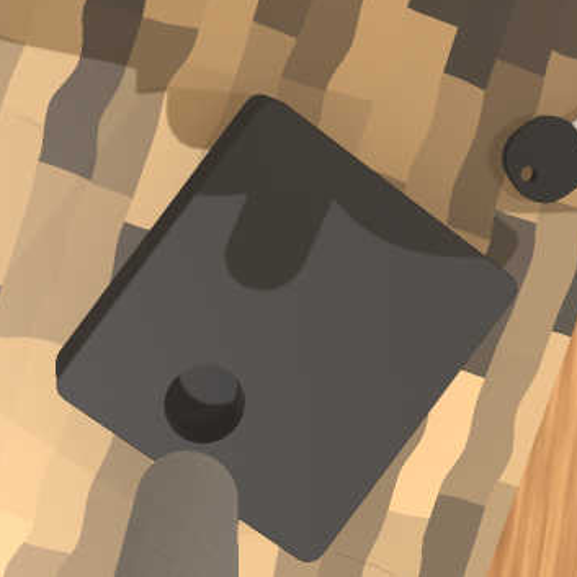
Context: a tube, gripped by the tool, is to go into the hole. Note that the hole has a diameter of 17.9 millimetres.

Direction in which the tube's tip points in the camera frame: [0.01, -0.01, 1.00]
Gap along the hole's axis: 66.8 mm
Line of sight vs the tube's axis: 17°
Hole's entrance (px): (204, 404)
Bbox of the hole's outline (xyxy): [164, 364, 244, 443]
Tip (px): (186, 501)
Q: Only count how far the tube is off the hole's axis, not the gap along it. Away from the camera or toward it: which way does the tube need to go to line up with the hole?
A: away
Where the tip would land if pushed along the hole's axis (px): (152, 381)
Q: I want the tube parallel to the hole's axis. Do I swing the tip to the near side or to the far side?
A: Near side
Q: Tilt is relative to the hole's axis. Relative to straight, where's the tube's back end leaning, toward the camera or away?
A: It's leaning toward the camera.
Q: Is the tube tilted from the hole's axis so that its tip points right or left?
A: Right
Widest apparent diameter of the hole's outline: 82 px
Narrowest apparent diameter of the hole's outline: 77 px
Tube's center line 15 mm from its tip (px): (182, 532)
